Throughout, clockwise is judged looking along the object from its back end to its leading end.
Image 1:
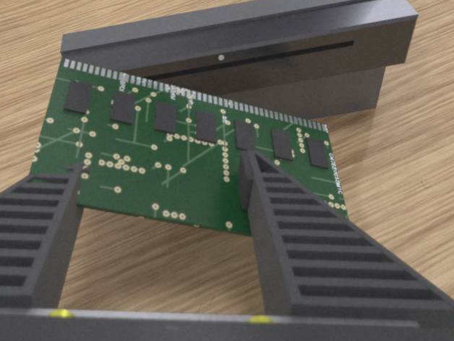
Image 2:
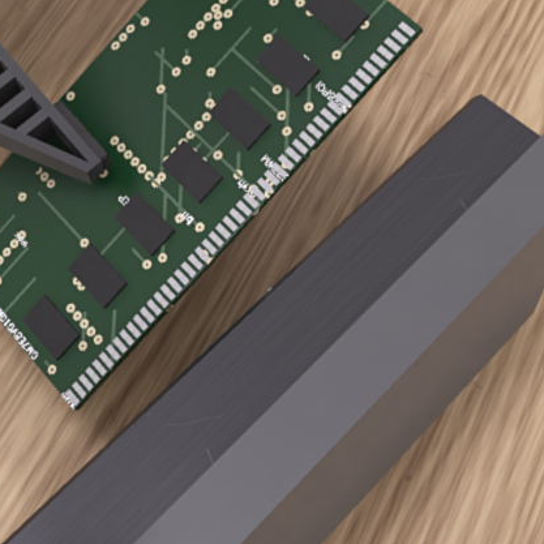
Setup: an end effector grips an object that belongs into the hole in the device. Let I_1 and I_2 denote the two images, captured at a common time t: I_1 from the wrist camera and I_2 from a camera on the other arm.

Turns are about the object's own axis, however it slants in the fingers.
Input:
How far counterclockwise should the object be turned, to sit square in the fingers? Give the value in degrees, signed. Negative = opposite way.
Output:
16
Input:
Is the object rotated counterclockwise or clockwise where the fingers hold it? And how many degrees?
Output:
clockwise, 16°
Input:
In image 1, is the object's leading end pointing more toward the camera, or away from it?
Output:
away
